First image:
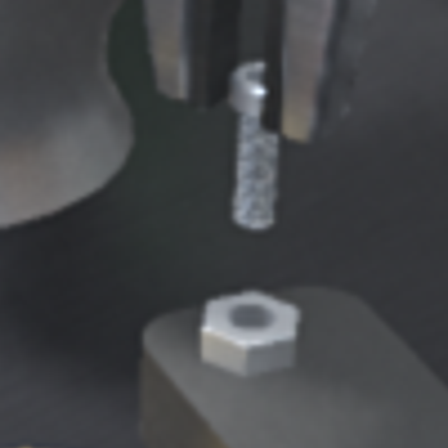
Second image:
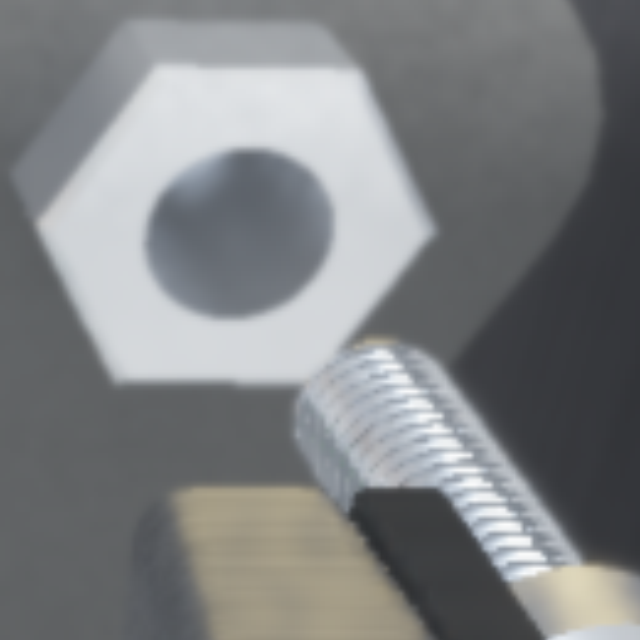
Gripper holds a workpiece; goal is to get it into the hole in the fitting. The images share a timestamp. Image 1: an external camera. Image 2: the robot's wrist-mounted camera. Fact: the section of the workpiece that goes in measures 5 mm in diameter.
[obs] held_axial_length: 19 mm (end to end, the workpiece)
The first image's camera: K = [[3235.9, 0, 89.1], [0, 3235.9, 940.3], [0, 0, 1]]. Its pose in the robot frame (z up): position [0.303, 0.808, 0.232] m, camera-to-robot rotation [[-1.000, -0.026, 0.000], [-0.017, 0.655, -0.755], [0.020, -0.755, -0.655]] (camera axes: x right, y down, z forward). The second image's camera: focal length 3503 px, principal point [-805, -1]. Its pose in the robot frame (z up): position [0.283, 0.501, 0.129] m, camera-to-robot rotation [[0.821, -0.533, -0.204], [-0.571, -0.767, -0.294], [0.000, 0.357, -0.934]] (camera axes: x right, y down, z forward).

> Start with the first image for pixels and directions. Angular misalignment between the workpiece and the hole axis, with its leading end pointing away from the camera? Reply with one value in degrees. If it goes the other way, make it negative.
0
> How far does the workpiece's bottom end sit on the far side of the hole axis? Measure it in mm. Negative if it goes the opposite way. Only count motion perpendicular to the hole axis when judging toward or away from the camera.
-0.7
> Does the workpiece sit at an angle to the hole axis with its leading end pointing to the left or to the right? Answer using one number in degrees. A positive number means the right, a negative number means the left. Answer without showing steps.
0
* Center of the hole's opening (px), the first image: [250, 317]
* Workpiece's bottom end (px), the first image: [253, 219]
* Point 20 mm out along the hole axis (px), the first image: [259, 176]
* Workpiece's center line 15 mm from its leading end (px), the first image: [260, 109]
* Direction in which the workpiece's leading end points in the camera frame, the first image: [-0.02, 0.75, 0.66]
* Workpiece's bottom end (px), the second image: [370, 410]
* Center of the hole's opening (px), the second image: [239, 234]
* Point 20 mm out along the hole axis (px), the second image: [430, 522]
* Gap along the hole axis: 14.4 mm
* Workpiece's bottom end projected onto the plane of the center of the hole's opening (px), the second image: [239, 214]
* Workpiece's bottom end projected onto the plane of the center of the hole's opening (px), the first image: [247, 319]
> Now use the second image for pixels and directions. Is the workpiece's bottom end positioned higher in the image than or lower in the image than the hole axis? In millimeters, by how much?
Higher, 0.7 mm
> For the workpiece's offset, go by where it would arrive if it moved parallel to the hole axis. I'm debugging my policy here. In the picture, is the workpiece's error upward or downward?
Upward
